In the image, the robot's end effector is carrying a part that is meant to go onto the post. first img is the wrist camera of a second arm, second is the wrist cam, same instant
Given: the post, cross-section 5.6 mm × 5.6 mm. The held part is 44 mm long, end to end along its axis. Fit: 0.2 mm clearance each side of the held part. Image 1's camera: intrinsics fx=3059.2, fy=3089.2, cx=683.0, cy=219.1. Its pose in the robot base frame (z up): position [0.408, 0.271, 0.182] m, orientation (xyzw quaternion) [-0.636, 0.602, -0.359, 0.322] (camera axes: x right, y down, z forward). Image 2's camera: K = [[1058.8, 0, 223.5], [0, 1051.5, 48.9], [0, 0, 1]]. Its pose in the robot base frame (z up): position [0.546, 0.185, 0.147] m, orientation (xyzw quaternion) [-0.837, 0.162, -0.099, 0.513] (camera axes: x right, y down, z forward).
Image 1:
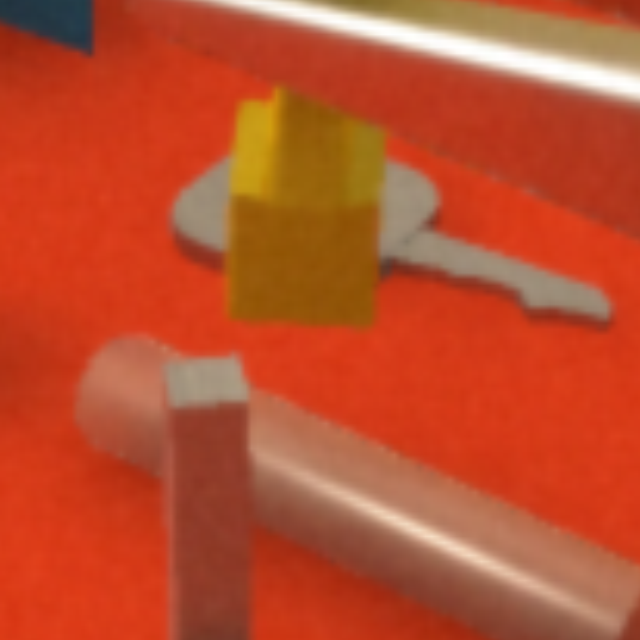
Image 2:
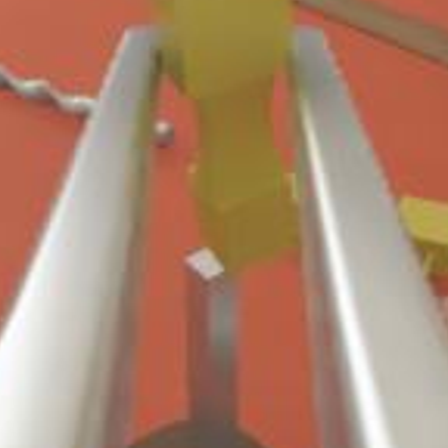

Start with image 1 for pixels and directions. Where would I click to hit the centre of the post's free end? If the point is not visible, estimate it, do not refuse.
(205,381)
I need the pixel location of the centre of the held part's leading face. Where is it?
(304,279)
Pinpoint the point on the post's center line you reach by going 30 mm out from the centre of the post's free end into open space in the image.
(199,16)
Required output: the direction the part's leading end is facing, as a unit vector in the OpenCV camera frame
[-0.11, 0.77, 0.63]
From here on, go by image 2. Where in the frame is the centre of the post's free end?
(211,261)
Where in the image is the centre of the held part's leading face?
(246,241)
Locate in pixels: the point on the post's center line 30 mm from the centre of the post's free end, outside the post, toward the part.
(210,81)
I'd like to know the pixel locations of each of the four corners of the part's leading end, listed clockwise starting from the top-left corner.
(195,233), (262,207), (298,250), (228,279)
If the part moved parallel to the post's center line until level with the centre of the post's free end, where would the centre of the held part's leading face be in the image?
(246,286)
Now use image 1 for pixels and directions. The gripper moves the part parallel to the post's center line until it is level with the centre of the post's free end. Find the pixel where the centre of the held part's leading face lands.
(303,367)
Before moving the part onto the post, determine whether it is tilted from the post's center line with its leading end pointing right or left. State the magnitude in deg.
left, 2°
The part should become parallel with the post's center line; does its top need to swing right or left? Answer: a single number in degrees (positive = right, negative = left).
-2
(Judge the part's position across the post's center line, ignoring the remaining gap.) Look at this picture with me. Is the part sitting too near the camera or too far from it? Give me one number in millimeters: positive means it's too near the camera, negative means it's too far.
-2 mm
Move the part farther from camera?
No
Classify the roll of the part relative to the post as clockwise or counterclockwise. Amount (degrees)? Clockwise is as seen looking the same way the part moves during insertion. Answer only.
clockwise, 12°
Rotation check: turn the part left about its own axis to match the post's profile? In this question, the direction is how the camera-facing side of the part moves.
no
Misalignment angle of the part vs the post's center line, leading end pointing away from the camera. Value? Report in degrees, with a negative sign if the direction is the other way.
7
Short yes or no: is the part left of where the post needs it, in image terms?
No
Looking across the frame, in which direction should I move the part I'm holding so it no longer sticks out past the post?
To the left.
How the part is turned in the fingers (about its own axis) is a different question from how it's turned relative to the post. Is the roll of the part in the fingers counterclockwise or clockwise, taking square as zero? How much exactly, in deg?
counterclockwise, 26°
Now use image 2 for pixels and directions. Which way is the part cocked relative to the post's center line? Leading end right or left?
right
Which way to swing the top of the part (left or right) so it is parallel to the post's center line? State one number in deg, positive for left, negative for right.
-5
